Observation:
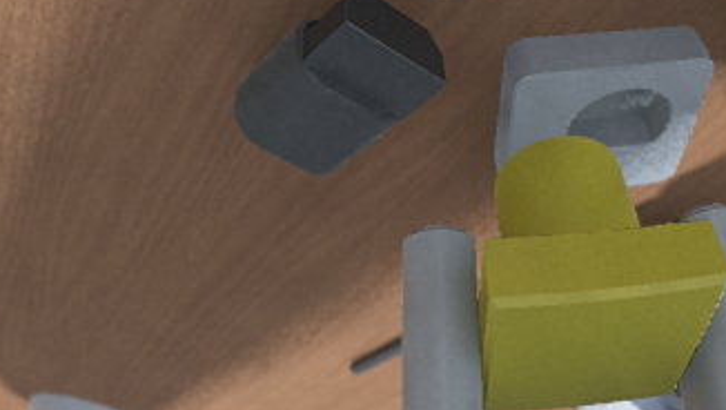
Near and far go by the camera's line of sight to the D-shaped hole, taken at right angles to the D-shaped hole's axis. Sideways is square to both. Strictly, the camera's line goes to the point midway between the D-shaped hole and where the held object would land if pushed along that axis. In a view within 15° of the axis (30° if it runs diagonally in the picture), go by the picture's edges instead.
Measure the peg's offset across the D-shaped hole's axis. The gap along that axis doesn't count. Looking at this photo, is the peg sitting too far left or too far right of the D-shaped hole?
It's sitting too far left.
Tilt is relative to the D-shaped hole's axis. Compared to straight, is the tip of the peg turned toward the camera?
No
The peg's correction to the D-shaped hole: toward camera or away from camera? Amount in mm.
Away from camera, 16.5 mm.
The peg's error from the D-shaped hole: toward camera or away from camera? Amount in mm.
Toward camera, 16.5 mm.
